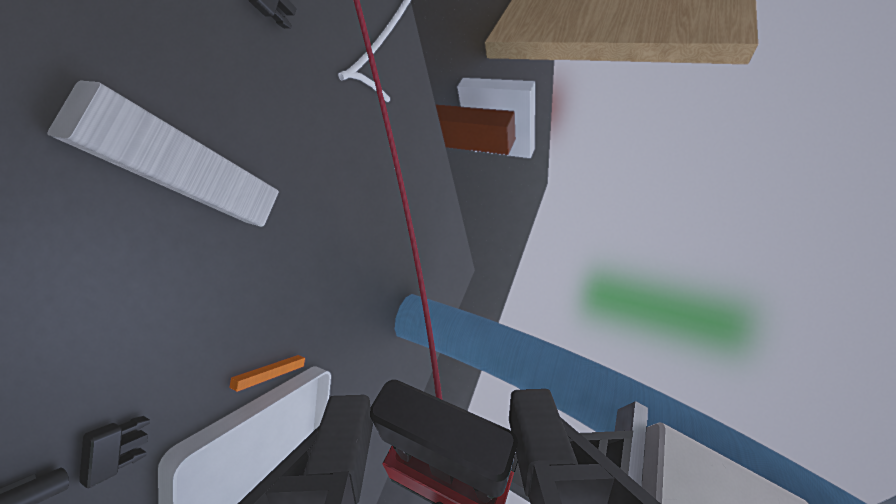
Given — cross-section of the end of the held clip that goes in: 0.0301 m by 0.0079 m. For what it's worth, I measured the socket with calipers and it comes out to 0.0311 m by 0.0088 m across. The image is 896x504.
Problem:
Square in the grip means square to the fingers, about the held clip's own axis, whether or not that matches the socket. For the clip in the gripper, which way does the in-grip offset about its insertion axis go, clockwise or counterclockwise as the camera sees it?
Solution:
clockwise

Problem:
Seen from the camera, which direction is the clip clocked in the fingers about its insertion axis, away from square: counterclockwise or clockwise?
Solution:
clockwise

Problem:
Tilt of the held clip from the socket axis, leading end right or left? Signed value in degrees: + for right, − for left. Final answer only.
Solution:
2

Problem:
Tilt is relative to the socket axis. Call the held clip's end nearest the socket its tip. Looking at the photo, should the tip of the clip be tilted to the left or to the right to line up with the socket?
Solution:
To the left.

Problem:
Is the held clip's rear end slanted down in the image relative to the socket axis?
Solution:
No

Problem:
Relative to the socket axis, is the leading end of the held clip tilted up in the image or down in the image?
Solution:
Down
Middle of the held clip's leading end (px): [447, 465]
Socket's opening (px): [447, 467]
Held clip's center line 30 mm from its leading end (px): [440, 426]
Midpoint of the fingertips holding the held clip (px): [440, 407]
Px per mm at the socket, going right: 3.4
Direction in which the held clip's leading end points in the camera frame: [0.05, 0.71, 0.70]

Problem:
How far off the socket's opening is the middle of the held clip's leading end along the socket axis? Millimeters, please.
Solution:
Unclear from nearly end-on: about 0 to 13 mm. A side view would settle it.
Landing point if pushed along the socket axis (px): [447, 467]
